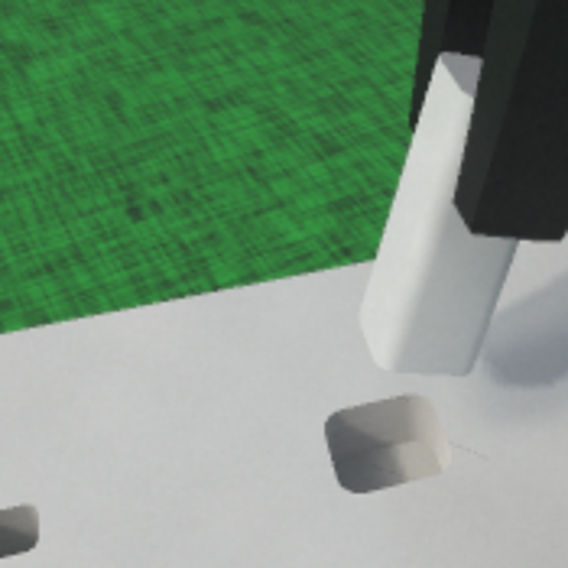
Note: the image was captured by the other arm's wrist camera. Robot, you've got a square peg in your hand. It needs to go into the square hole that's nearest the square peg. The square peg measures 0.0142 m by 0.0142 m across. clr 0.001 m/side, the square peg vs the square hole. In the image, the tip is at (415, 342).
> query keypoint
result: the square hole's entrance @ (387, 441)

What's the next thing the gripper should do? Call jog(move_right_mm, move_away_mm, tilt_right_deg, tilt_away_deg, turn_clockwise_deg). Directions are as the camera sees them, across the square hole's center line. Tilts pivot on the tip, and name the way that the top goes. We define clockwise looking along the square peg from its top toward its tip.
jog(-4.8, -4.1, -18, -8, 0)

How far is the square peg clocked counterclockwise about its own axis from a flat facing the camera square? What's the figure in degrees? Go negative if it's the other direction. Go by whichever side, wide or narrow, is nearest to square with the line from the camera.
+26
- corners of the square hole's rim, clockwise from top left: (319, 414), (427, 389), (458, 470), (342, 499)
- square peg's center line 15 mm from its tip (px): (446, 249)
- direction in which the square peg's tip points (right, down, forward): [-0.31, 0.86, 0.41]
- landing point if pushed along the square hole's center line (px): (419, 417)
